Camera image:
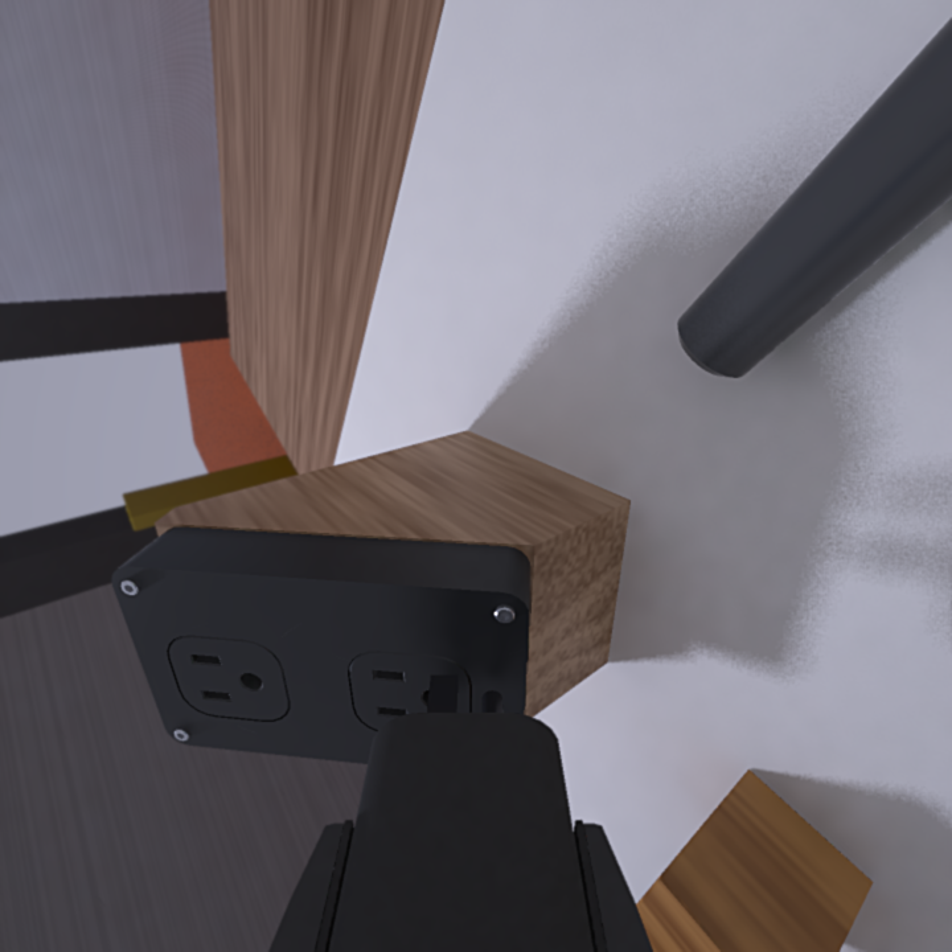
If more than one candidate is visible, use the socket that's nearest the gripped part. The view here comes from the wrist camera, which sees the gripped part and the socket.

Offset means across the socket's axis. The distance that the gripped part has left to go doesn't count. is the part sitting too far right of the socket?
yes

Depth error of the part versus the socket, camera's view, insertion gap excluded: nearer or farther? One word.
nearer

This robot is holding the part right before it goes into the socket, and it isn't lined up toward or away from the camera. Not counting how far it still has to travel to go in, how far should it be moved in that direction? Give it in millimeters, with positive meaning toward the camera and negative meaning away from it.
-9.5 mm

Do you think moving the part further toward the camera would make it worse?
Yes

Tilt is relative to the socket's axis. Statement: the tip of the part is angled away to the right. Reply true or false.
false

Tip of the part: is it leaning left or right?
Left.

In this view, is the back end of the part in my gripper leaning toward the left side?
No

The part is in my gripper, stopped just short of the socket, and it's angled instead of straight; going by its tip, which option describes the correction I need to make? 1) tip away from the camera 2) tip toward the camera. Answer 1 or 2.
2

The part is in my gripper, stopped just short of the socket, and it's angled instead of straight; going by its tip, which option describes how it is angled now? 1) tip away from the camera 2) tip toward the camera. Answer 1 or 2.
1
